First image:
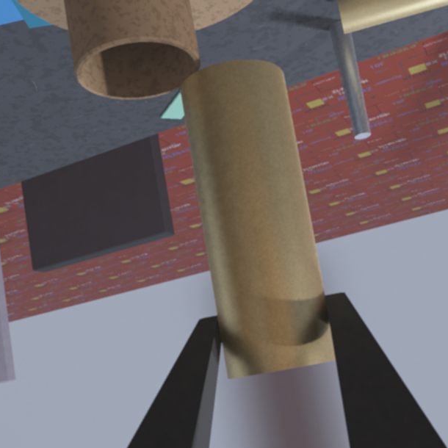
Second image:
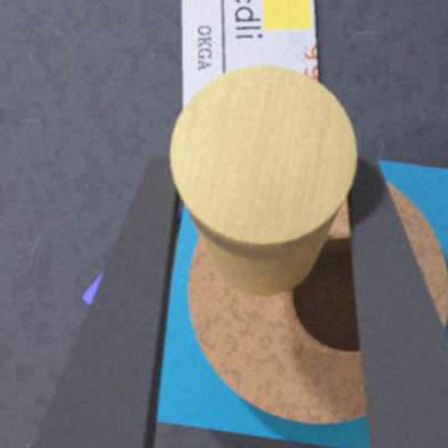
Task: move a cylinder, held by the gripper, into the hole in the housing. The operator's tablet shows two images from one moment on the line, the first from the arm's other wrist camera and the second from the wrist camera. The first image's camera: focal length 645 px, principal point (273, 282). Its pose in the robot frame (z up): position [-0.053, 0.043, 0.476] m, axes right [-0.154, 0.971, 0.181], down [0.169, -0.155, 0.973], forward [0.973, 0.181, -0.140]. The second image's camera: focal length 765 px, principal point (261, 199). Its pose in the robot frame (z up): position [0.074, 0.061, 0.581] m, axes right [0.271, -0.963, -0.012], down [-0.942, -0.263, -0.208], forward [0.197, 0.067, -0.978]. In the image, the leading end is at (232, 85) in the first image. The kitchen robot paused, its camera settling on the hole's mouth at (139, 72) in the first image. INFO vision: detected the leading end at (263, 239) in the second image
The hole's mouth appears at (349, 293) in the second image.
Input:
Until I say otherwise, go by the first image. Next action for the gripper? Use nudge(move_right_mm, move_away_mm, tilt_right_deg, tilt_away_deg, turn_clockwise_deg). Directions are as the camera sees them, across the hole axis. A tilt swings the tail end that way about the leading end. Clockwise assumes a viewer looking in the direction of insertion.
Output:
nudge(-22.1, -8.9, 0, -1, 0)
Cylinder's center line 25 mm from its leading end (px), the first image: (249, 179)
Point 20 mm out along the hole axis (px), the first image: (152, 150)
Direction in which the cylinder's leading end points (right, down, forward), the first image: [-0.17, -0.98, 0.12]
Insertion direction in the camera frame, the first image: [-0.18, -0.97, 0.14]
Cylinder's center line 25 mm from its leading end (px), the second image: (263, 218)
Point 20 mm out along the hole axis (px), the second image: (358, 285)
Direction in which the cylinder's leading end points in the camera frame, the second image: [0.00, 0.22, 0.97]
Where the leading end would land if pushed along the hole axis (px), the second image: (263, 241)
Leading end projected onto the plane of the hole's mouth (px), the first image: (230, 75)
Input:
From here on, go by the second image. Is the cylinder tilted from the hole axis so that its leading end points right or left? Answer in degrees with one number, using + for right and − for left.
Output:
-1
